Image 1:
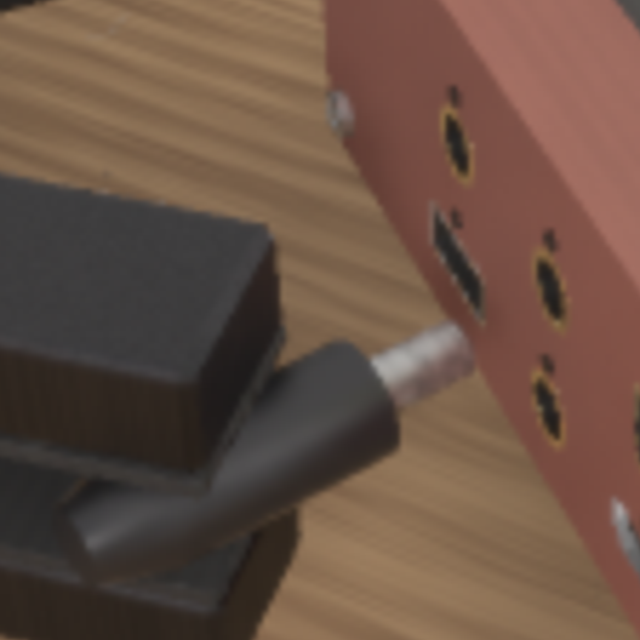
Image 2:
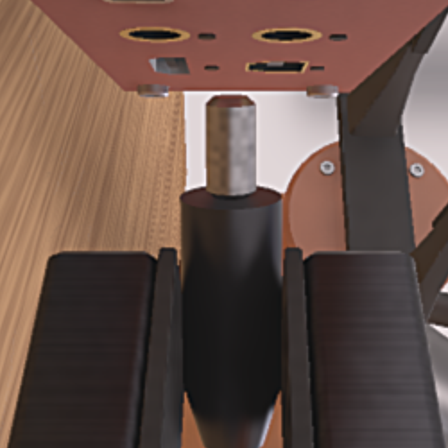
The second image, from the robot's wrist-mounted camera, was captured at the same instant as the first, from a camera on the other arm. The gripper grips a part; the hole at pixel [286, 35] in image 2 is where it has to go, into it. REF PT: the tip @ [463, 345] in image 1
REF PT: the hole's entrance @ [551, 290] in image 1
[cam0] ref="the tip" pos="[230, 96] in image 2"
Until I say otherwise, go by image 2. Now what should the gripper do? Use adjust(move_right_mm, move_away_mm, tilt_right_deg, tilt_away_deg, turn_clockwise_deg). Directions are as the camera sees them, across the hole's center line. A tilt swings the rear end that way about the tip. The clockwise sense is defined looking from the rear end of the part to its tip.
adjust(6.1, 2.9, 0, -14, 0)
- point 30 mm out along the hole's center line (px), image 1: [224, 385]
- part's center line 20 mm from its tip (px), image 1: [276, 442]
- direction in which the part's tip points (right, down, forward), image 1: [0.80, -0.44, 0.42]
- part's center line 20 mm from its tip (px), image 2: [231, 274]
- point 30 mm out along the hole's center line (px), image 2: [287, 308]
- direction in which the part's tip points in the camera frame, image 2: [0.00, -0.98, -0.18]
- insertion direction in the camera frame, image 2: [0.00, -1.00, 0.07]
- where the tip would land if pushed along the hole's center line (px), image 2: [230, 29]
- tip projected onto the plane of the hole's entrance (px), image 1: [537, 323]

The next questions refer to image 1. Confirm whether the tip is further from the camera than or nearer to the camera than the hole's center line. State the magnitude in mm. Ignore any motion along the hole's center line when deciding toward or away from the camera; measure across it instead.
6.3 mm further
